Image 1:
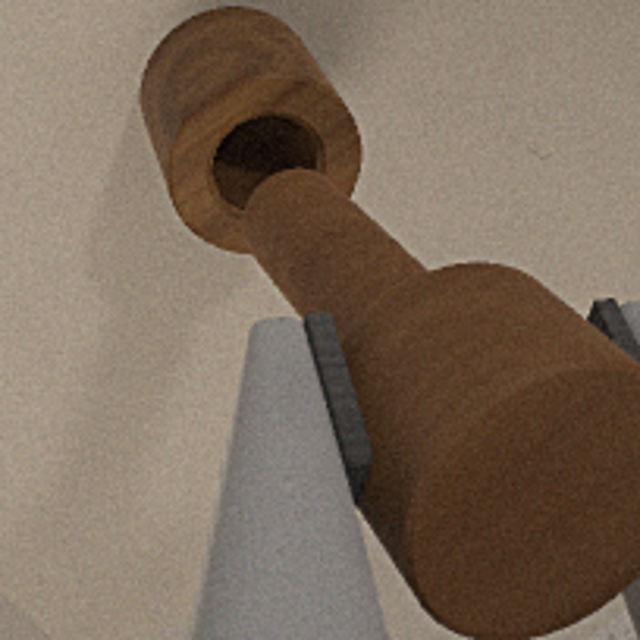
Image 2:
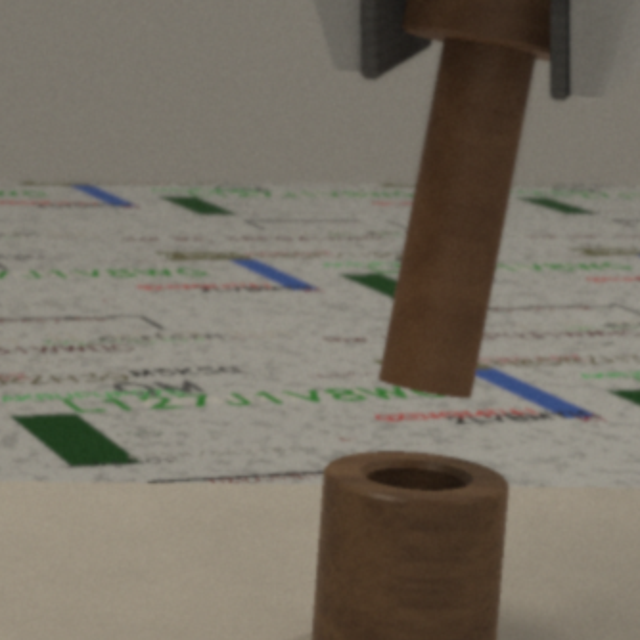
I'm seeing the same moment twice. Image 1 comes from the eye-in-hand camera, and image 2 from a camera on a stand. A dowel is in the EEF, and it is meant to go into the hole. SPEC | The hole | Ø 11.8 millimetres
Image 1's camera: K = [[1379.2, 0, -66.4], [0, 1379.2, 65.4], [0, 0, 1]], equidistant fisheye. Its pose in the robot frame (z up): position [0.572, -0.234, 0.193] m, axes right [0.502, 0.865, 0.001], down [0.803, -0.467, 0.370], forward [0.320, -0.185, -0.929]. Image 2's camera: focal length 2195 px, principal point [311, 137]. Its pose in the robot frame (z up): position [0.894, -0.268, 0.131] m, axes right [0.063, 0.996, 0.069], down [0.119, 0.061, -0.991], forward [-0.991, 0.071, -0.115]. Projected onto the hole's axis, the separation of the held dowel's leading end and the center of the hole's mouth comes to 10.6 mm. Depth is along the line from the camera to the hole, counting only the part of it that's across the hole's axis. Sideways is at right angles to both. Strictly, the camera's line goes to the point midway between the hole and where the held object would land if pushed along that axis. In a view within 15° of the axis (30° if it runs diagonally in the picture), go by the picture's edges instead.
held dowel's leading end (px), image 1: [293, 220]
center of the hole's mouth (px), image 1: [266, 168]
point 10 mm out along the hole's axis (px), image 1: [288, 211]
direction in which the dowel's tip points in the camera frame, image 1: [-0.05, -0.21, 0.98]
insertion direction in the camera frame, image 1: [0.00, -0.37, 0.93]
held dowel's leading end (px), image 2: [424, 388]
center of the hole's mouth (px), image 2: [416, 474]
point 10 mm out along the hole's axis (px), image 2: [422, 391]
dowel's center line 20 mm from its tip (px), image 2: [457, 219]
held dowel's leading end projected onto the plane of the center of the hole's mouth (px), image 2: [418, 476]
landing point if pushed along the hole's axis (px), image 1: [270, 174]
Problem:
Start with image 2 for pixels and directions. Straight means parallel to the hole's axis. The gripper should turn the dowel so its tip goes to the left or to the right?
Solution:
So the tip goes to the right.
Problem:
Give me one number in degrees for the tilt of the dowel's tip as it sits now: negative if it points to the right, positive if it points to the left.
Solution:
+6°
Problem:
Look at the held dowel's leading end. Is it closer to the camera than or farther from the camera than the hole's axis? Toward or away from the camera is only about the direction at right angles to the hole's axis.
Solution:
closer
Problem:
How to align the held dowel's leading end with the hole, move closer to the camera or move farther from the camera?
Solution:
farther
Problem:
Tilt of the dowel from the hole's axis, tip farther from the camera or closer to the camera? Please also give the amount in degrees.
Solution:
7° closer
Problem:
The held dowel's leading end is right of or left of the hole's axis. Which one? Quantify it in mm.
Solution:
0.2 mm right
